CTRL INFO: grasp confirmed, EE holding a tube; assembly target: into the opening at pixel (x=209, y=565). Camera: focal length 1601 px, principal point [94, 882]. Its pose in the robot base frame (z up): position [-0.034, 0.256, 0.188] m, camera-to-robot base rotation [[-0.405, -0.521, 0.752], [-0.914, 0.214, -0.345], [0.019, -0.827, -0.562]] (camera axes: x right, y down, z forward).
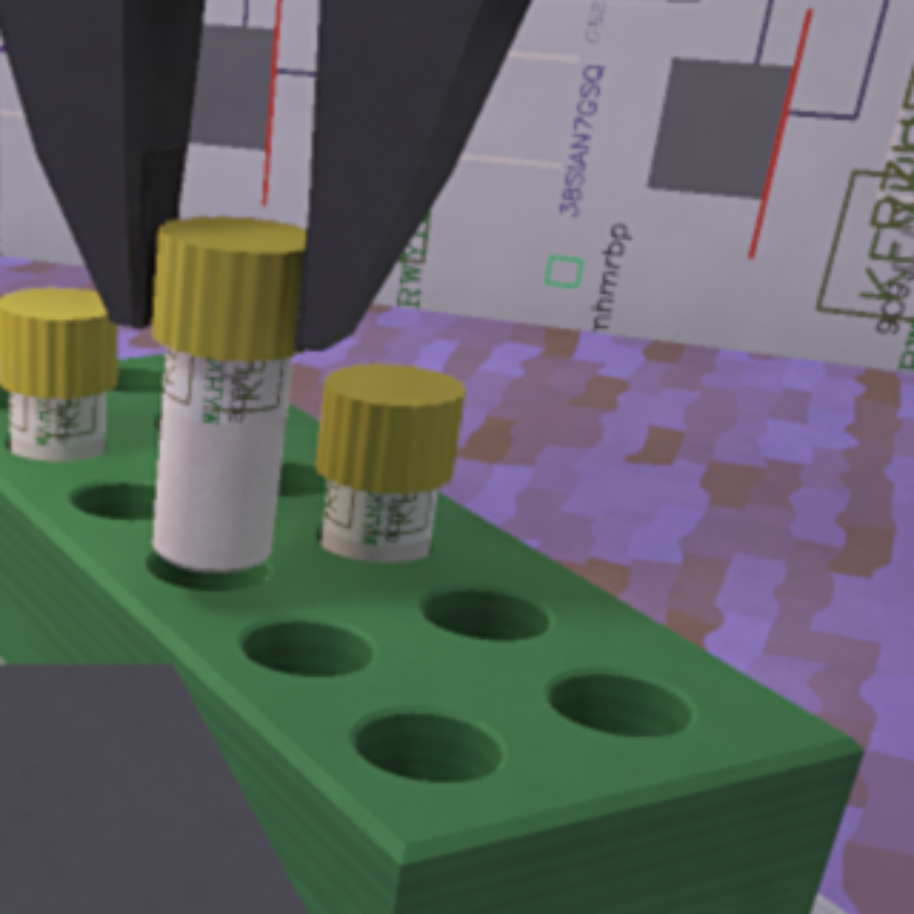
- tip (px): [211, 552]
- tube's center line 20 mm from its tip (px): [223, 422]
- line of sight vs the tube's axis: 68 deg
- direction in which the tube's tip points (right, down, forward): [-0.05, 0.83, 0.56]
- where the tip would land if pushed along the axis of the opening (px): [208, 596]
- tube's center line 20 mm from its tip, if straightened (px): [219, 422]
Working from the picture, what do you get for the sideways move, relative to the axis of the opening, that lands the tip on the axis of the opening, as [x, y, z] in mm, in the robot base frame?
[11.0, -5.8, 0.0]
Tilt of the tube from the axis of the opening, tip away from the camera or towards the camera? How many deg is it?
0 deg
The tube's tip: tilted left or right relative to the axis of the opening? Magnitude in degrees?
2 deg left
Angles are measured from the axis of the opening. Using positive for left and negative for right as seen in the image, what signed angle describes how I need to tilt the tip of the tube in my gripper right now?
-2°
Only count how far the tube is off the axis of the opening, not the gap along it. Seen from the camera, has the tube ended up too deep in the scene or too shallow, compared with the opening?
Too shallow
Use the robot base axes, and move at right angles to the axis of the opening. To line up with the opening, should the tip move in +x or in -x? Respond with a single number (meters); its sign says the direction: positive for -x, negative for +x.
-0.011
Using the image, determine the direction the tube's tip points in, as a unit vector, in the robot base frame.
[0.01, 0.03, -1.00]
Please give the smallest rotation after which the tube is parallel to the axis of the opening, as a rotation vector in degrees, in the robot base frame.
[-2, 0, 0]
